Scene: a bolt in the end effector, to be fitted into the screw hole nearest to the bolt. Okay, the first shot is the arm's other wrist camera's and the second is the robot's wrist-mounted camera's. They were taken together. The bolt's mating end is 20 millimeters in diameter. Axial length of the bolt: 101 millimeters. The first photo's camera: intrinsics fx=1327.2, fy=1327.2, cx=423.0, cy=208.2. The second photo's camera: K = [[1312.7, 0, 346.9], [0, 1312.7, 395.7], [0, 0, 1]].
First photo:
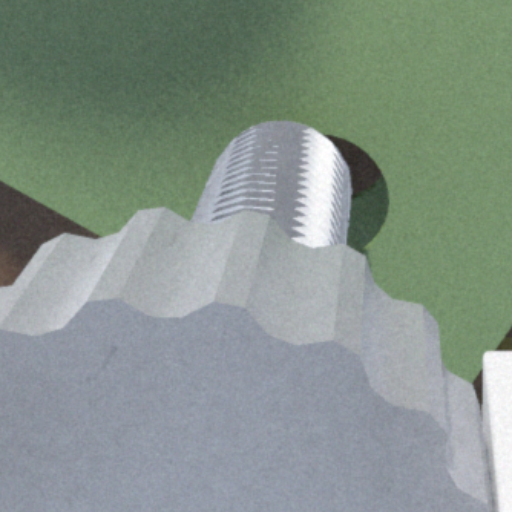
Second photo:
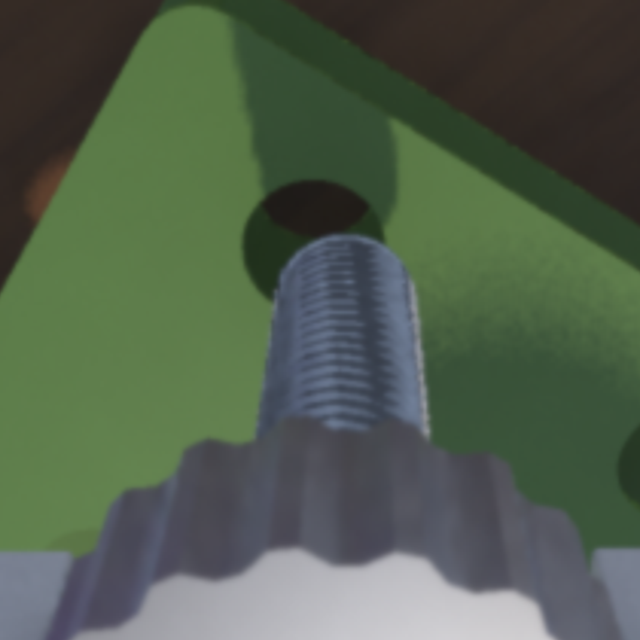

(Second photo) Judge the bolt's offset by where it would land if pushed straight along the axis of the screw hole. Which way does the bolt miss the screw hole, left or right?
right
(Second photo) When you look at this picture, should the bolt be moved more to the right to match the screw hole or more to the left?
left
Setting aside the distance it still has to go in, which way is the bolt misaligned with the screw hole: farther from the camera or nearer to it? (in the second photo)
Farther
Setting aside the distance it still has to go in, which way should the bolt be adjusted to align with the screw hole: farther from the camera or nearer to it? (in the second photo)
Nearer
